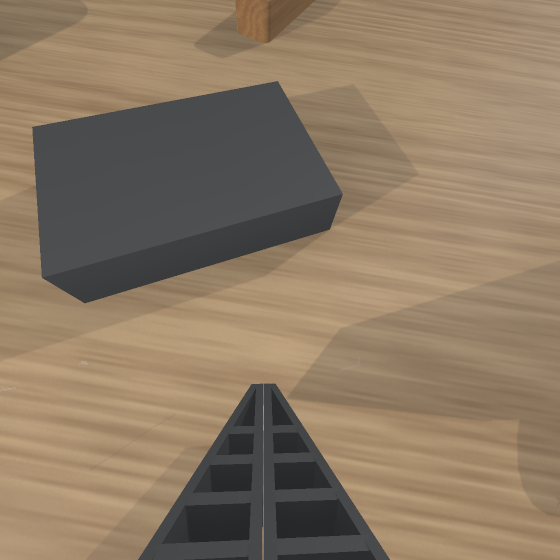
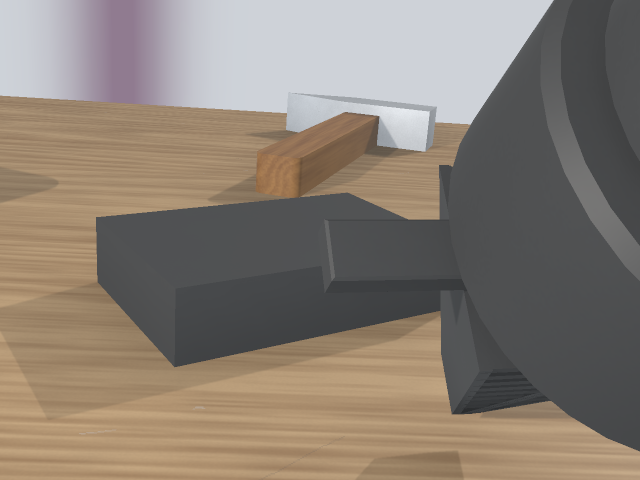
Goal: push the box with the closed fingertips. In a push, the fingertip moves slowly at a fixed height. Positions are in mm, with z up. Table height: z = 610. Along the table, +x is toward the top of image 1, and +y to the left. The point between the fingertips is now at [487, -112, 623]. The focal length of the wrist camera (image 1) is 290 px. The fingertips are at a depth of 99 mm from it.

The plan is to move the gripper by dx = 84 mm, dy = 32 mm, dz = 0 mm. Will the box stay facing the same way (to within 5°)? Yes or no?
Yes

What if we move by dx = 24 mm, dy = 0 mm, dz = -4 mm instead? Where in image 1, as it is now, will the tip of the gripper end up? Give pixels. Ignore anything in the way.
[265, 337]

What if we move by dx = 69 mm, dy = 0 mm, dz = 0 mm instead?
[267, 232]

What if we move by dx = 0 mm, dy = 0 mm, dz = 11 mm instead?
[263, 403]

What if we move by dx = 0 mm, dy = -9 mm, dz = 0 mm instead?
[290, 403]
